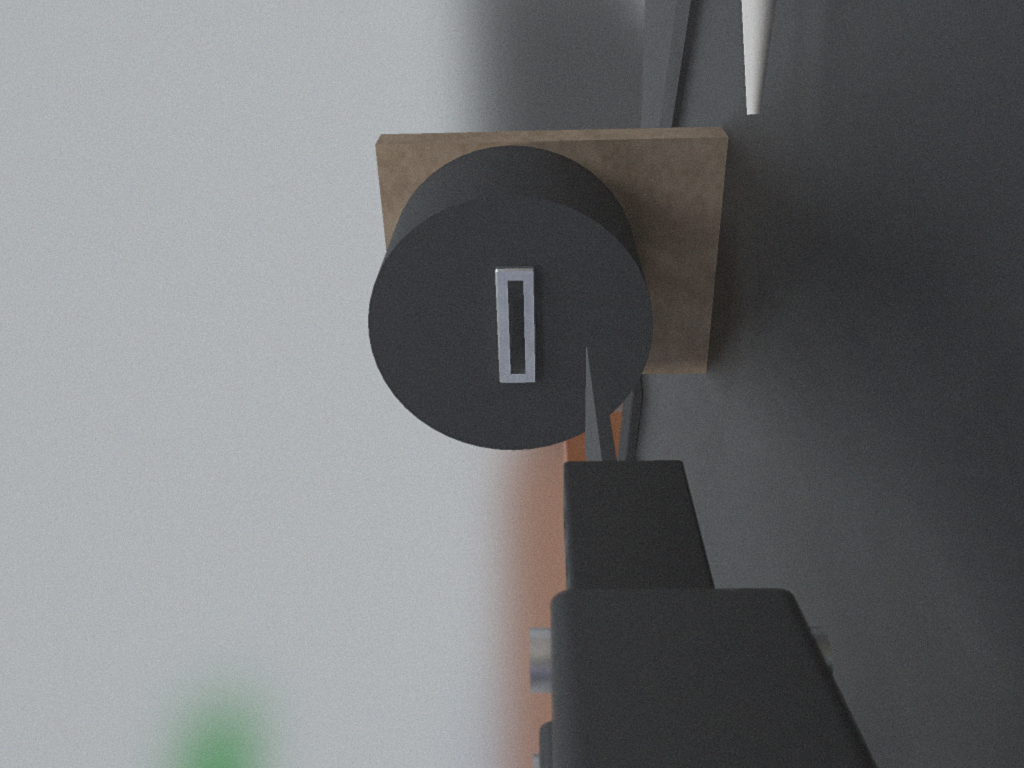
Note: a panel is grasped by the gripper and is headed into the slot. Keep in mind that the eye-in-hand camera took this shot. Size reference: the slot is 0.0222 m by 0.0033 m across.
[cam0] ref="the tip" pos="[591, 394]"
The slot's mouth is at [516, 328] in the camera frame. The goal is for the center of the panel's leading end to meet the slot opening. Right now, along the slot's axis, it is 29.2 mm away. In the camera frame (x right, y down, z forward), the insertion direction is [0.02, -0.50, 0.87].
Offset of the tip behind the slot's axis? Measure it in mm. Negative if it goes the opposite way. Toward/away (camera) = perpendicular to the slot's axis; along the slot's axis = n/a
-1
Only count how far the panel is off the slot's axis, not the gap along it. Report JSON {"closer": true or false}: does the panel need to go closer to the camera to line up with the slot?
{"closer": false}
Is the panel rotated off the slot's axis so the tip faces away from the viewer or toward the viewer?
away
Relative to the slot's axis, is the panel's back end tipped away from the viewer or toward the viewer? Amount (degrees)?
toward, 3°
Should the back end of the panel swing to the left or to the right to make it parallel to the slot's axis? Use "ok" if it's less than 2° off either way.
ok
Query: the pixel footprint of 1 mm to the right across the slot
4.7
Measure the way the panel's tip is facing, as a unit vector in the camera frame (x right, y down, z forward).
[0.02, -0.46, 0.89]
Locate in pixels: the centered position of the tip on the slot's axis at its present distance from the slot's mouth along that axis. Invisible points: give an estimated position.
[514, 401]
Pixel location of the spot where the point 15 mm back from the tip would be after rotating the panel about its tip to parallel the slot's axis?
[596, 441]
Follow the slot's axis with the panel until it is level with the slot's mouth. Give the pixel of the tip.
[583, 322]
